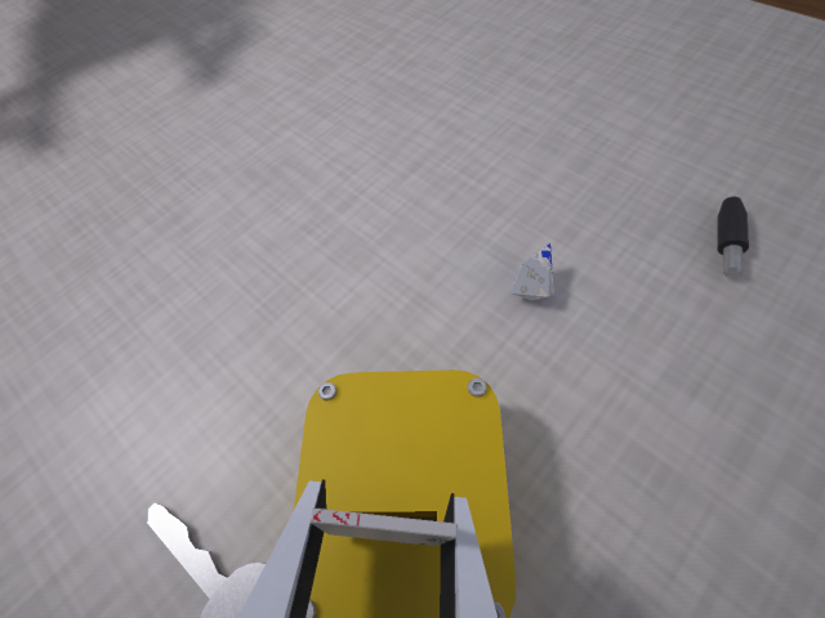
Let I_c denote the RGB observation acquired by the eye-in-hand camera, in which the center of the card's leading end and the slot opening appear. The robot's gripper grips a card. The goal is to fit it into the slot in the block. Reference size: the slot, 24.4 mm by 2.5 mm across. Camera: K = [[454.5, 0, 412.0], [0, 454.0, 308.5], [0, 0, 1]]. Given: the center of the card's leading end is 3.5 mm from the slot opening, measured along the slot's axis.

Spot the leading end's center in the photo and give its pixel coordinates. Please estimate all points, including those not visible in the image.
(382, 535)
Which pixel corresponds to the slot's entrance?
(384, 517)
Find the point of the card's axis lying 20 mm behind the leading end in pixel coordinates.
(383, 528)
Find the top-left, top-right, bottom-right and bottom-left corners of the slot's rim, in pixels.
(334, 511), (436, 511), (437, 523), (333, 523)
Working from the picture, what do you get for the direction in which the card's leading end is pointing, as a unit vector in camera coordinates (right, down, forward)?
[-0.06, 0.50, 0.87]
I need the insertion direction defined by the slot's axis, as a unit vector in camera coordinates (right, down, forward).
[0.09, 0.50, 0.86]
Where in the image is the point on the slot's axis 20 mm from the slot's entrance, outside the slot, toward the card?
(370, 507)
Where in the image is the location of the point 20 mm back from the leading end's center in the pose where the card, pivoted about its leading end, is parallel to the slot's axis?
(367, 528)
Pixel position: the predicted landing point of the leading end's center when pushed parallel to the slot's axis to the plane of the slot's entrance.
(384, 536)
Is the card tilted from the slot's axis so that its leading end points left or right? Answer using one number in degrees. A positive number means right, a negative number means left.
-9
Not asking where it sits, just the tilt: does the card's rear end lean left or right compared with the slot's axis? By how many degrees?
9 degrees right
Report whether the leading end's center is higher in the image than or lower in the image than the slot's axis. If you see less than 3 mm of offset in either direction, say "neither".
Lower
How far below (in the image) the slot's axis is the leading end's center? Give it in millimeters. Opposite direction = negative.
4.0
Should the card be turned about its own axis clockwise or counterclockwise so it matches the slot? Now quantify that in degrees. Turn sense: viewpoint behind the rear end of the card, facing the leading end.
5 degrees counterclockwise
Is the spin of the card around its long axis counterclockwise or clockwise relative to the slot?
Clockwise
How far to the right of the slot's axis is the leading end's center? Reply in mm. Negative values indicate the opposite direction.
0.1
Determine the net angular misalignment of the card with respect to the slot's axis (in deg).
9
